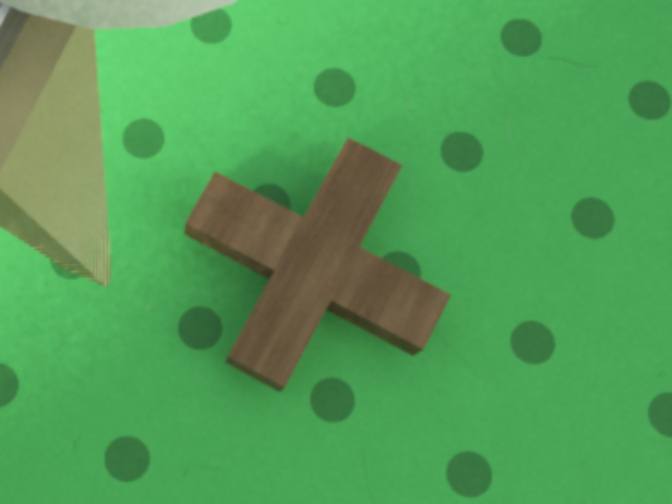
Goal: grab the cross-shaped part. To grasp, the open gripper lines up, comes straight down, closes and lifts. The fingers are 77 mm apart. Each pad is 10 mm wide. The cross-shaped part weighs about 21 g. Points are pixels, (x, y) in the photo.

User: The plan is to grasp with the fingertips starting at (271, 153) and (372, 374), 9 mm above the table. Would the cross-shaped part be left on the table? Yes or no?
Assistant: No
